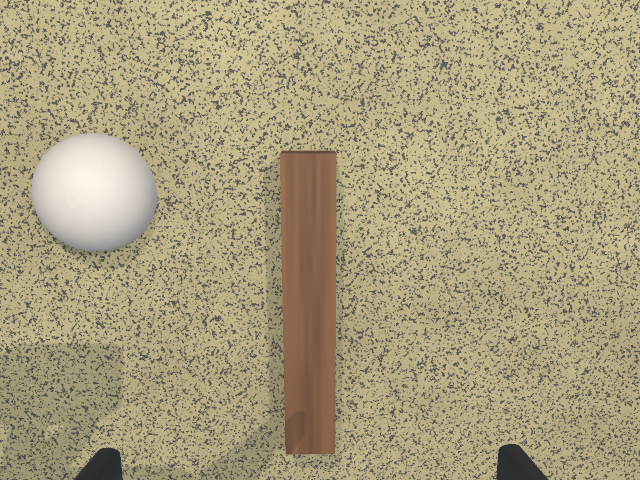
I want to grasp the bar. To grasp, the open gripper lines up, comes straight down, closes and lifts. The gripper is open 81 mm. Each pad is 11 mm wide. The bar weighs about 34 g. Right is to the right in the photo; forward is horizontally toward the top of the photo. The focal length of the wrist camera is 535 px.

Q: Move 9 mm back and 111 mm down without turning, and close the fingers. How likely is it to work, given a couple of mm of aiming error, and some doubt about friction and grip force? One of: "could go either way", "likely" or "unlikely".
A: could go either way

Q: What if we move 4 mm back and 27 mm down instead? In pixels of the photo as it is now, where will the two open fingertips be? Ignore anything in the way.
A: (158, 414) and (461, 411)

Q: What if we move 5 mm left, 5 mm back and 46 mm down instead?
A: (158, 383) and (428, 381)
